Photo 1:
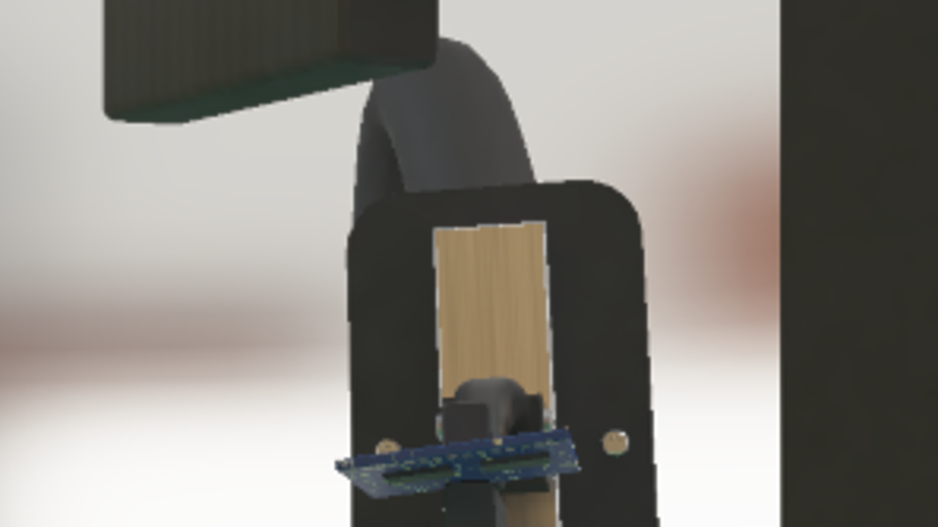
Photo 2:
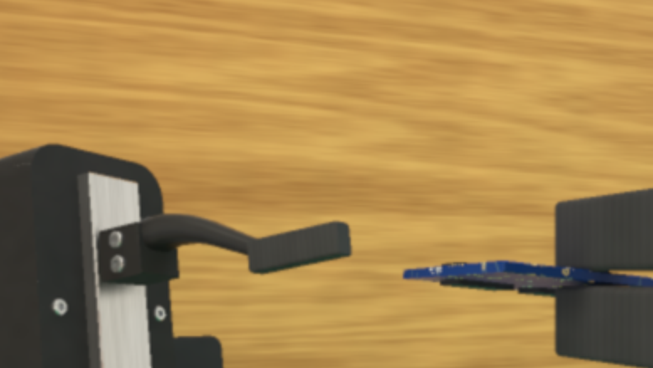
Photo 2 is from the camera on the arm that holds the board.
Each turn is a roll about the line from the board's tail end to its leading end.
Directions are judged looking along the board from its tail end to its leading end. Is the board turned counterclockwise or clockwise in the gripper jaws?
clockwise
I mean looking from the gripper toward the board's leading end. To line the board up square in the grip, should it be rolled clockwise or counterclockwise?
counterclockwise
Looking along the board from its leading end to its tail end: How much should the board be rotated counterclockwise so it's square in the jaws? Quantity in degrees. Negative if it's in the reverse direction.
-6
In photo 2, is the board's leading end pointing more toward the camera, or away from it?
away
